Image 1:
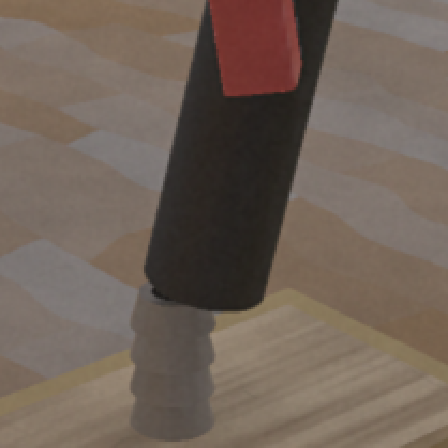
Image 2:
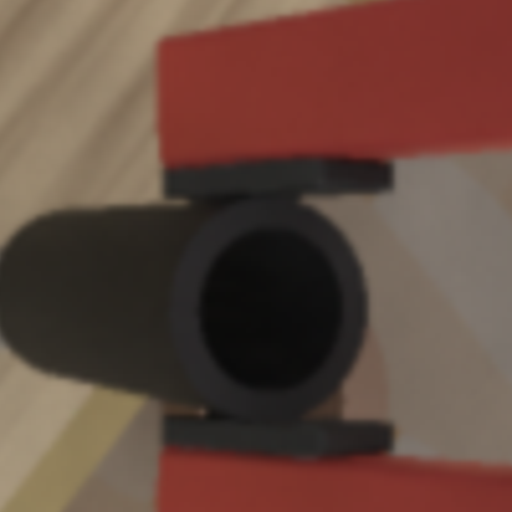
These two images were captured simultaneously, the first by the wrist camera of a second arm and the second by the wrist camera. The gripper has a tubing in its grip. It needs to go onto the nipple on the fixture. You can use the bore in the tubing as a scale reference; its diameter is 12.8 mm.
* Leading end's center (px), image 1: [203, 283]
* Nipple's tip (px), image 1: [173, 291]
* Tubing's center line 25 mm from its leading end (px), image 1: [242, 120]
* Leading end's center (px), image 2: [69, 293]
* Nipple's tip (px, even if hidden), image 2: [95, 299]
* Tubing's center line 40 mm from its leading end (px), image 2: [225, 306]
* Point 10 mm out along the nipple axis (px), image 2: [147, 300]
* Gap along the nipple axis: 2 mm
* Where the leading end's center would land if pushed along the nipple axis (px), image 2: [60, 293]
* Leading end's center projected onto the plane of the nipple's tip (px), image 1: [203, 295]
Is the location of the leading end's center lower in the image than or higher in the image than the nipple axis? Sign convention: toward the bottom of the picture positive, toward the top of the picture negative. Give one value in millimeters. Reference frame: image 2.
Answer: -1
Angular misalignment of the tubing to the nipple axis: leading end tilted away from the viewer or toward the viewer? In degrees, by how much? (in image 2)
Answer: Away, 12 deg
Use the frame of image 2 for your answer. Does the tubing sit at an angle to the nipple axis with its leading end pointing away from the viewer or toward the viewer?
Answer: Away
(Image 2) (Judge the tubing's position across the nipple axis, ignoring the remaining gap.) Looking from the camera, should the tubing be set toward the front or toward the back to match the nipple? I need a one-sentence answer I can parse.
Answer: It should be set toward the back.
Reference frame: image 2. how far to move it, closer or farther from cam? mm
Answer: farther, 4 mm
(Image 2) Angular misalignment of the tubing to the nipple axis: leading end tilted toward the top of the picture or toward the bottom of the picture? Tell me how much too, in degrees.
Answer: Up, 1 deg
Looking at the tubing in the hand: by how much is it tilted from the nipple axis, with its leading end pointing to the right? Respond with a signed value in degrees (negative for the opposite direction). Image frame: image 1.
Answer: -12
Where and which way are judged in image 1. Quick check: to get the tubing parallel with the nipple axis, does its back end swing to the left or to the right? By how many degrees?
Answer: Left, 12 deg
